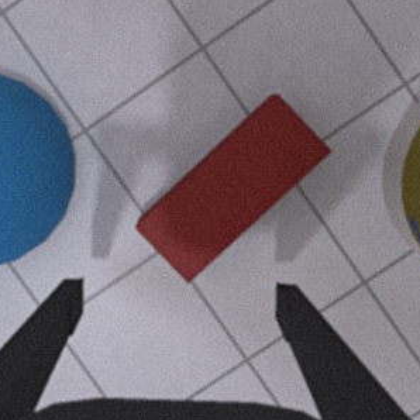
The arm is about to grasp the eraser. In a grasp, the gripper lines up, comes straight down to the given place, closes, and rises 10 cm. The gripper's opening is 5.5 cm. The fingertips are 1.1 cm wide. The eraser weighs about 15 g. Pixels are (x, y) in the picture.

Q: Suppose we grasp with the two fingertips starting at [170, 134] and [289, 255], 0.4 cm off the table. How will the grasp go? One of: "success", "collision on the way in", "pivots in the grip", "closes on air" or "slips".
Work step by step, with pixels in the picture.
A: Way in: clear.
The fingers overlap it by 0.9 cm from their tips.
Width at the pads: 2.3 cm
Once gripped, the pads press on it head-on.
Weight: about 15 g
Center of mass: [230, 186], 0.2 cm horizontally from the middle of where it's gripped
The pads can hold that.
Answer: success
